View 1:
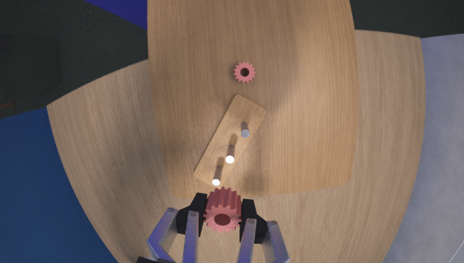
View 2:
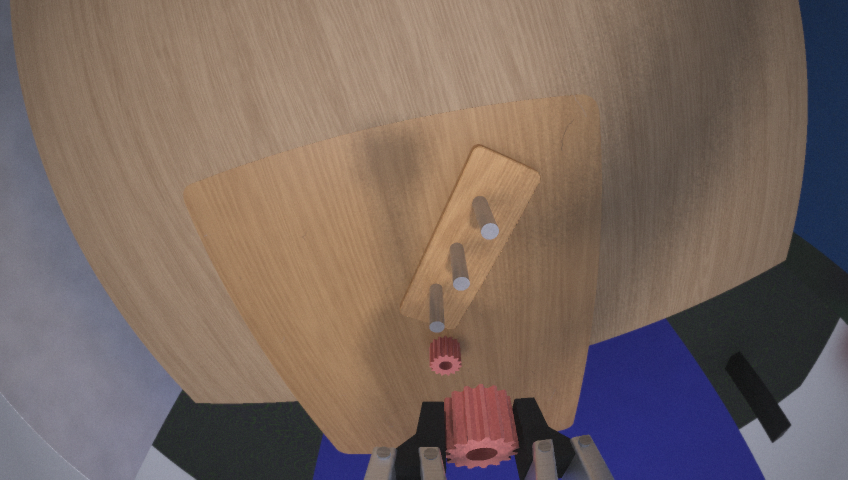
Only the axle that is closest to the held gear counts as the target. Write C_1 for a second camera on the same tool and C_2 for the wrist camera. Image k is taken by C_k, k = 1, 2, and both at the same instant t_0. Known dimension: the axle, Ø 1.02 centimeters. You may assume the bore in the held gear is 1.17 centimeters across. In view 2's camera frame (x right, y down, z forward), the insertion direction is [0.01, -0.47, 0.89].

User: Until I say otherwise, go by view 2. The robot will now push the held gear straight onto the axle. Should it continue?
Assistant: Yes. It's lined up and straight, so slide it straight on.
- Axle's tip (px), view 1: (229, 159)
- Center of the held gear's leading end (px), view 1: (224, 200)
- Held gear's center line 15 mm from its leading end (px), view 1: (223, 212)
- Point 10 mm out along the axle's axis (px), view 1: (229, 162)
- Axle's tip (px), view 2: (461, 283)
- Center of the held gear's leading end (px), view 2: (476, 404)
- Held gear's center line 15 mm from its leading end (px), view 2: (479, 435)
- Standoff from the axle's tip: 86.1 mm
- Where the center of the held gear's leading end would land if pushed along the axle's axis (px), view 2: (461, 283)
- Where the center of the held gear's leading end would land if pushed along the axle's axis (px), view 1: (229, 159)
